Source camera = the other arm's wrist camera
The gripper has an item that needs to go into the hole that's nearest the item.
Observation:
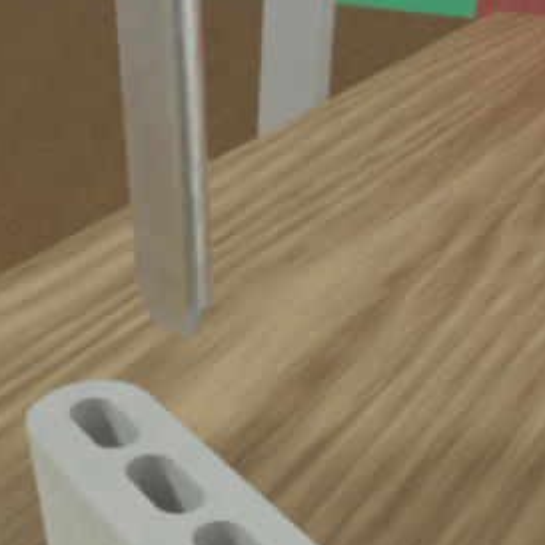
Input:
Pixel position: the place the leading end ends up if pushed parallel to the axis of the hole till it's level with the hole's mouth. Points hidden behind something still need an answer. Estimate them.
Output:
(189, 474)

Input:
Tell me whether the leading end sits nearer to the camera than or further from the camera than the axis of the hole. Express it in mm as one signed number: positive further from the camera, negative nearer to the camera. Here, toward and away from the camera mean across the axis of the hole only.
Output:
1

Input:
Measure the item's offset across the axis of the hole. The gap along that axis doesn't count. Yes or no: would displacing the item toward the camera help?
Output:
Yes

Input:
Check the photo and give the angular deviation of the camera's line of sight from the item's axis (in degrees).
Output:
70.5°

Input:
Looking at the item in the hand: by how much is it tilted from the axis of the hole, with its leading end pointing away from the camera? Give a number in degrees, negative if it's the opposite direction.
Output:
-7.7

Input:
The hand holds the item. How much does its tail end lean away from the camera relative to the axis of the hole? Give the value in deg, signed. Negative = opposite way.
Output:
7.7

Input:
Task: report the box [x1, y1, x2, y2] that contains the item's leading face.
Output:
[154, 316, 198, 334]

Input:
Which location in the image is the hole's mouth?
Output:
(164, 482)

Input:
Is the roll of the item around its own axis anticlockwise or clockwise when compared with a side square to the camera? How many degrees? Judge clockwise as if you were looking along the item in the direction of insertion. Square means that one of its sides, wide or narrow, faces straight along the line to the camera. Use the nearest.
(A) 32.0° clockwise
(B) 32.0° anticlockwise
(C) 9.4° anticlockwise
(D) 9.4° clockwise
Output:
B

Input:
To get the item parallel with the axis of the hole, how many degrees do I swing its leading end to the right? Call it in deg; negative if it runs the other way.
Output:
1.6

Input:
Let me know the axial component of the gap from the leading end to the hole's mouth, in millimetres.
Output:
22 mm

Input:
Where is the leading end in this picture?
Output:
(176, 325)

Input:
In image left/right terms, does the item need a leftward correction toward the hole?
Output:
Yes

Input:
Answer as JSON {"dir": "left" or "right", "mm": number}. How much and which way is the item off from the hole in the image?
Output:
{"dir": "right", "mm": 3}

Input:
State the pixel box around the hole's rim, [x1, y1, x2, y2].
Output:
[124, 453, 206, 513]

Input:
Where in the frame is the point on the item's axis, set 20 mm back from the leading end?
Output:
(166, 158)

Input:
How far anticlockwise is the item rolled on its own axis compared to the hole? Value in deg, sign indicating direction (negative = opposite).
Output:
5.0

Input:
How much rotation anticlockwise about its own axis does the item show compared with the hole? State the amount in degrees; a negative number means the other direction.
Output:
5.0
